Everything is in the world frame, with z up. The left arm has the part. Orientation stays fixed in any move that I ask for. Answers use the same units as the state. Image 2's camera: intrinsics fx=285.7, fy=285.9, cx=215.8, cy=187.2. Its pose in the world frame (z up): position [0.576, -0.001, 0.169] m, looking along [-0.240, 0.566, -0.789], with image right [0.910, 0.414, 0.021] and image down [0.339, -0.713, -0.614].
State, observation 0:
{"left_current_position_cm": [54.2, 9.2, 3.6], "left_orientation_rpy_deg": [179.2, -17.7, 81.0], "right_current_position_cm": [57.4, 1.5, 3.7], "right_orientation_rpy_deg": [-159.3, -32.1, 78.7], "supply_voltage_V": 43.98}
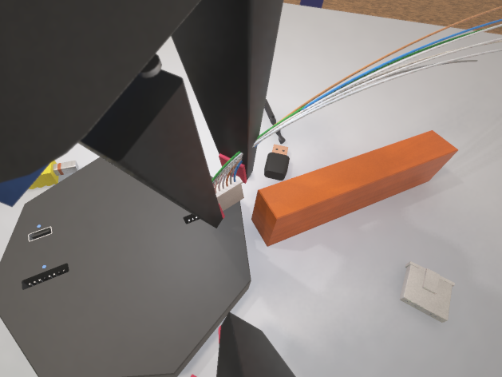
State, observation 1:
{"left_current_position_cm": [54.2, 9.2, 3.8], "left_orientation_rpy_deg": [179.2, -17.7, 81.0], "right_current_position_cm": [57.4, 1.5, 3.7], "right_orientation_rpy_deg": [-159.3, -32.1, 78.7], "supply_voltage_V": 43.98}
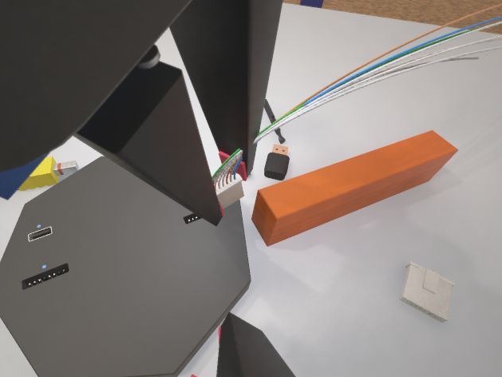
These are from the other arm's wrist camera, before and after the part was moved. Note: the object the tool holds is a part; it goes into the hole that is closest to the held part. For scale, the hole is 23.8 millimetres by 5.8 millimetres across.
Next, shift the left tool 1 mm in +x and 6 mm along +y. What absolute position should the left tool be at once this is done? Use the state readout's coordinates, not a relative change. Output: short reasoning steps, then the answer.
Now at [54.2, 9.2, 3.8]
Move by [0.1, 0.6, 0.0]
x: 54.2 + 0.1 = 54.3
y: 9.2 + 0.6 = 9.8
z: 3.8 + 0.0 = 3.8
=> [54.3, 9.8, 3.8]

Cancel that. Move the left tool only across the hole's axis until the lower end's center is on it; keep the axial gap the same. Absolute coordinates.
[53.0, 8.0, 3.8]
